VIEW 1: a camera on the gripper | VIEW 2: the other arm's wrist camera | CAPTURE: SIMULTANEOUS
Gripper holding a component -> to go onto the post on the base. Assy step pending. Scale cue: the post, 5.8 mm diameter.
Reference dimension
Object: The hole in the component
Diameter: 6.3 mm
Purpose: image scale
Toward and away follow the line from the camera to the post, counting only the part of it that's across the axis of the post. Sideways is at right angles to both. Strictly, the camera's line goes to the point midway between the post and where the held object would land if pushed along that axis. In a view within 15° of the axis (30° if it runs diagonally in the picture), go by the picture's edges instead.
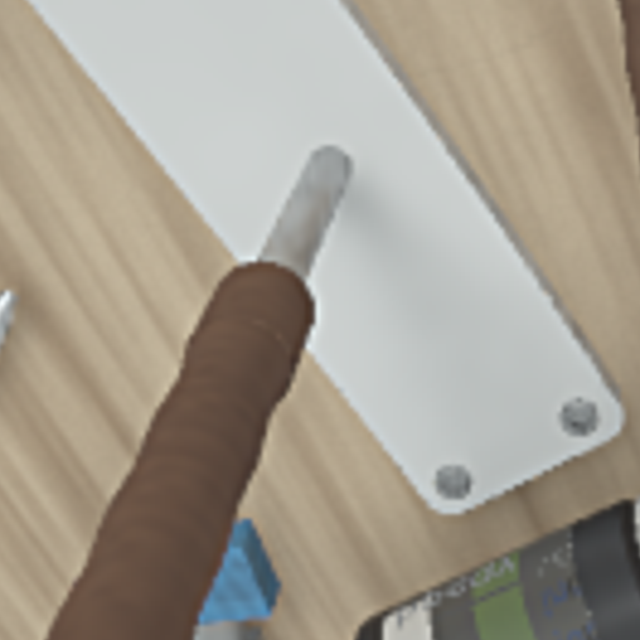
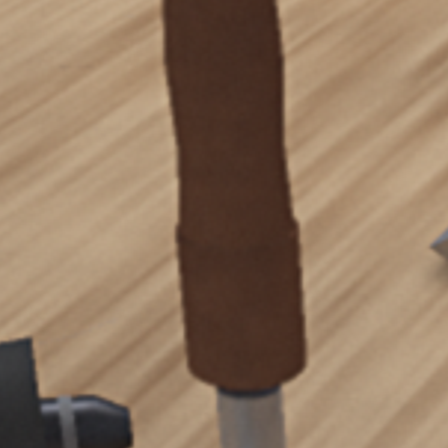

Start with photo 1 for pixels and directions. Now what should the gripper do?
It's lined up and straight, so guide it straight on.

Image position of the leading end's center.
[264, 306]

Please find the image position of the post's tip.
[268, 300]

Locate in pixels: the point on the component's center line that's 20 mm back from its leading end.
[220, 405]

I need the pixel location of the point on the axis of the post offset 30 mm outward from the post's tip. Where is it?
[199, 455]

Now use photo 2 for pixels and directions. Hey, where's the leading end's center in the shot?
[247, 366]

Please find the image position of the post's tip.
[248, 385]

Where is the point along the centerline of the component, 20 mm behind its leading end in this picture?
[230, 141]

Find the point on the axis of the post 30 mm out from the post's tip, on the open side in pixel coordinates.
[222, 40]

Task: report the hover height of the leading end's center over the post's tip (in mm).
1.7

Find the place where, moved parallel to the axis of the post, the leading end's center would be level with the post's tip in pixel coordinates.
[249, 384]

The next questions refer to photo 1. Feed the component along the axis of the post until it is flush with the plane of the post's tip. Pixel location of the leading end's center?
[267, 299]
